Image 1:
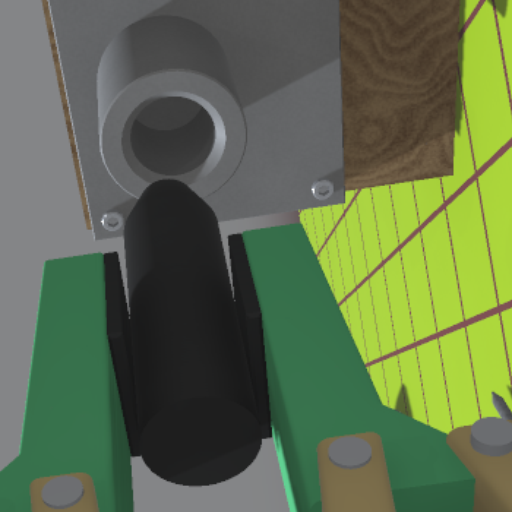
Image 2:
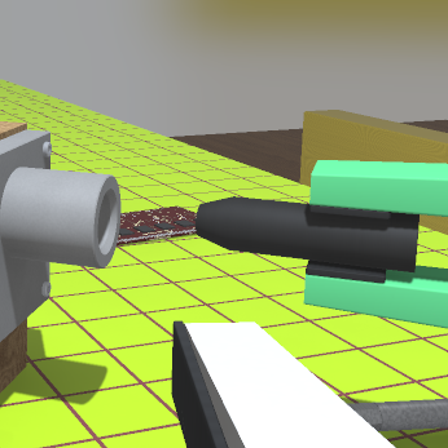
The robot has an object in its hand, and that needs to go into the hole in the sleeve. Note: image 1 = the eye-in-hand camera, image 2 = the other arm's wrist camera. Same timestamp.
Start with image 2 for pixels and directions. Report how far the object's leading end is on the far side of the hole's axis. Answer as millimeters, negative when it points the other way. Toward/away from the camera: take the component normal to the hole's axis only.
1

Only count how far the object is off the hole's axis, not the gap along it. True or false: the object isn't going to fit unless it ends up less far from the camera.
True

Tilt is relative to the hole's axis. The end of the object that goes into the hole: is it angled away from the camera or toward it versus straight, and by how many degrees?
Away from the camera, 2°

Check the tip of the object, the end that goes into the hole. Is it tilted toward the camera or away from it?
Away from it

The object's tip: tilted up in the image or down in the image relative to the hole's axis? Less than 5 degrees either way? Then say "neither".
neither

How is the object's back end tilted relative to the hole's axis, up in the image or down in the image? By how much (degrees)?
1 degree down

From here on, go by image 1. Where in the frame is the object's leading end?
(167, 203)

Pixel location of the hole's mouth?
(173, 140)

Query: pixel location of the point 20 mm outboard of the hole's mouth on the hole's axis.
(181, 186)

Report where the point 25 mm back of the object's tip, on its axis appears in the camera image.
(178, 283)

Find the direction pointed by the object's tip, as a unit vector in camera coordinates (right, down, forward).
[-0.05, -0.62, 0.78]

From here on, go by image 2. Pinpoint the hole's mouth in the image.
(107, 221)

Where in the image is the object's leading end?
(199, 219)

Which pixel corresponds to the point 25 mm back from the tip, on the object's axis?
(282, 228)

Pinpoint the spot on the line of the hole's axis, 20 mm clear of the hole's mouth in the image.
(169, 228)

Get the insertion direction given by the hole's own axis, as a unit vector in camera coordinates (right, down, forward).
[-0.93, -0.07, 0.36]

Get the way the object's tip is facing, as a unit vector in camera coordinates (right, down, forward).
[-0.91, -0.07, 0.40]

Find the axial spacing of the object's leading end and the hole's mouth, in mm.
29

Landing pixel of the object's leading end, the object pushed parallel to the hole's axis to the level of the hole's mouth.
(109, 210)

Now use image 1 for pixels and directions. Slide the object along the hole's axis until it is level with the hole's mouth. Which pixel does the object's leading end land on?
(157, 134)
